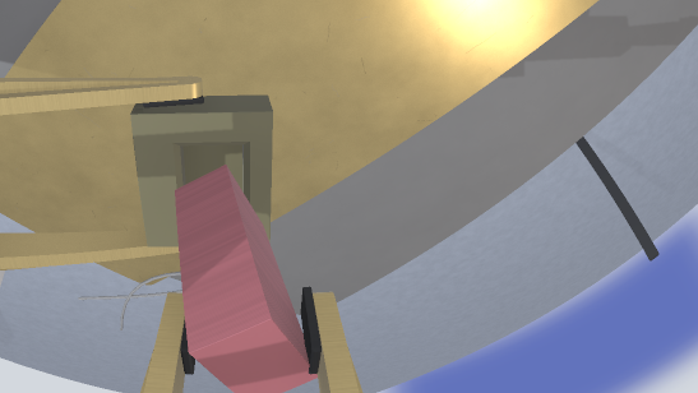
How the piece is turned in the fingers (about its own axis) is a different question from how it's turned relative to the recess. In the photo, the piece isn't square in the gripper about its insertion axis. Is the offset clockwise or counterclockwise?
Counterclockwise
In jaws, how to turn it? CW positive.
+26°
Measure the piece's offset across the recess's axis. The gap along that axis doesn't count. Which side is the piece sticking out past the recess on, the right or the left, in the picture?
right
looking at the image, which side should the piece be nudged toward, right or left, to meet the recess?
left
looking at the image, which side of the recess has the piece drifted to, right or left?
right
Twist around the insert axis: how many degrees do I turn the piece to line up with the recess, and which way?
26°, clockwise
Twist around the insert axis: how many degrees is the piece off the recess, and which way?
26°, counterclockwise
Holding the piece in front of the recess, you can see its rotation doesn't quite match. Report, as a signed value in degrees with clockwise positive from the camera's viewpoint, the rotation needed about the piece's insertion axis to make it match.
+26 degrees
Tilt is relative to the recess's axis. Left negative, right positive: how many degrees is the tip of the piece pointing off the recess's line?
-7°
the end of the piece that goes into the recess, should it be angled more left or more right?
right
